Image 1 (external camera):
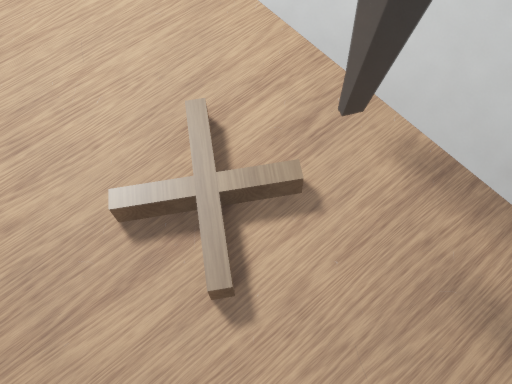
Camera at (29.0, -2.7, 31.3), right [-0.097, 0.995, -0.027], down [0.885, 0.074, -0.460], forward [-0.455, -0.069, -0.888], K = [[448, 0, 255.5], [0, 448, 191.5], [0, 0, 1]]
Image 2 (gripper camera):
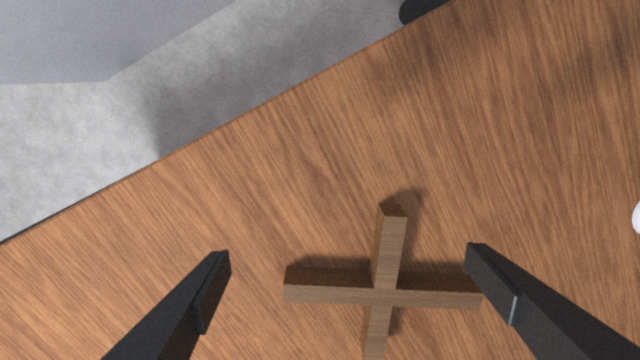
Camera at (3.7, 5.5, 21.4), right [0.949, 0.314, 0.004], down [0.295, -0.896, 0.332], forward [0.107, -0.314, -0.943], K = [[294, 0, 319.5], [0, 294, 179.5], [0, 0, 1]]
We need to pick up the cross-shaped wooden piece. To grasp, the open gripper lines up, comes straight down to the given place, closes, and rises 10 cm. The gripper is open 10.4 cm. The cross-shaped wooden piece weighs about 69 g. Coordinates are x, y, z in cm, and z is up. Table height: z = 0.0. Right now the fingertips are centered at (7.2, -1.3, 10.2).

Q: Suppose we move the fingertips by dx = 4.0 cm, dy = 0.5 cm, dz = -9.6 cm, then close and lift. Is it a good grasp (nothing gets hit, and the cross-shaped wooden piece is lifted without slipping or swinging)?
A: No.

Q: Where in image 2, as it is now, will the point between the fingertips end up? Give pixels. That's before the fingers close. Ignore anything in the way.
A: (387, 193)
